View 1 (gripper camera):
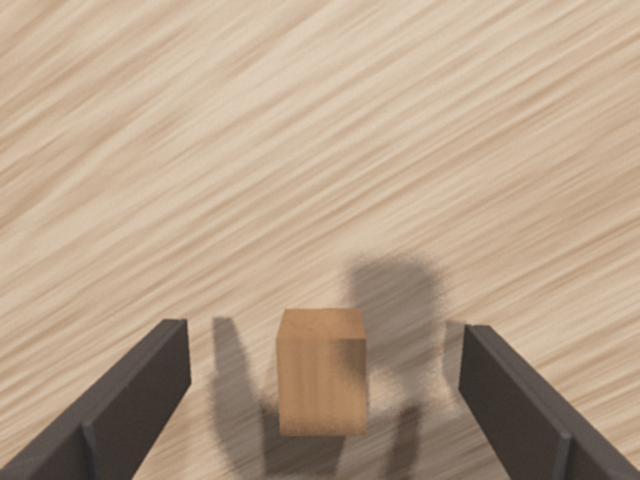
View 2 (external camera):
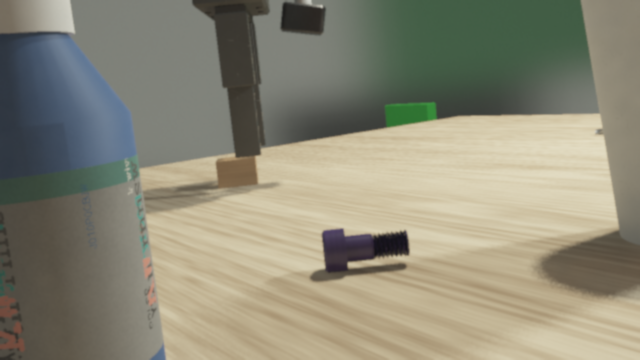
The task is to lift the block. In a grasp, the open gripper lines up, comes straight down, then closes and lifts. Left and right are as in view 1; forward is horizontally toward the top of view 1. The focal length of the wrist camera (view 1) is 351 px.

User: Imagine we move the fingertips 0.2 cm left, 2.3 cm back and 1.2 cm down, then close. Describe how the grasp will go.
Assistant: It's held firmly, and lifts cleanly.

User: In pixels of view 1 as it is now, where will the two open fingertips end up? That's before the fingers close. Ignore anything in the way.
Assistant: (204, 396) and (435, 401)

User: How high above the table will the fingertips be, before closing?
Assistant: 1.5 cm
